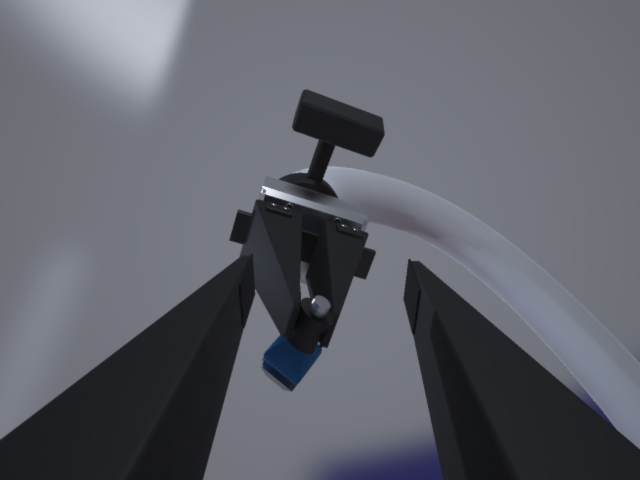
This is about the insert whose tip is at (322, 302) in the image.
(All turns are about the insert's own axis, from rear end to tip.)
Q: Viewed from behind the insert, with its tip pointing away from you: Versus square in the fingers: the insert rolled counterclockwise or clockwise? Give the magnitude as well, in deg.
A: 27.1° counterclockwise
